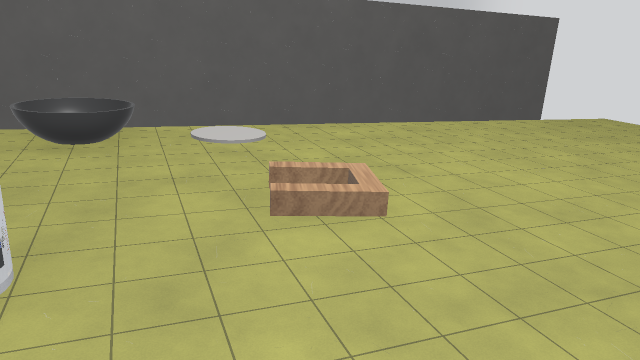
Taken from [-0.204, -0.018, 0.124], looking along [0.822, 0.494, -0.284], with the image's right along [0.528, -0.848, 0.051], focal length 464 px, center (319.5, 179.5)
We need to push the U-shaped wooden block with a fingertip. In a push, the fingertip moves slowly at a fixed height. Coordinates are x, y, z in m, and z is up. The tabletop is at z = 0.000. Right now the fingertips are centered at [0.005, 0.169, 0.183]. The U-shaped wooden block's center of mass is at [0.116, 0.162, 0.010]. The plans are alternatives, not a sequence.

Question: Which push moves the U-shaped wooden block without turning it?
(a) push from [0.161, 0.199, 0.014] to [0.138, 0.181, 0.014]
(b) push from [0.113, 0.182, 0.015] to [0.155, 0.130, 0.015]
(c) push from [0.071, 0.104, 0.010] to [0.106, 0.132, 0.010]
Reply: (a)

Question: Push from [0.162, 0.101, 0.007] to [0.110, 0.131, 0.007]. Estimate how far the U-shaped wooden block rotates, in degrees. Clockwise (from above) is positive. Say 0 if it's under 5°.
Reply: 17

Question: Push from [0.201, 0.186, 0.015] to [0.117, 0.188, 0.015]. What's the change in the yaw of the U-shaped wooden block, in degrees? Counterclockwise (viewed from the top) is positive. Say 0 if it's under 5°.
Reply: 19

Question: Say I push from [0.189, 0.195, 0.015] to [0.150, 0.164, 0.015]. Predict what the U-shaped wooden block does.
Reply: It slides, and turns clockwise by about 5° (seen from above).
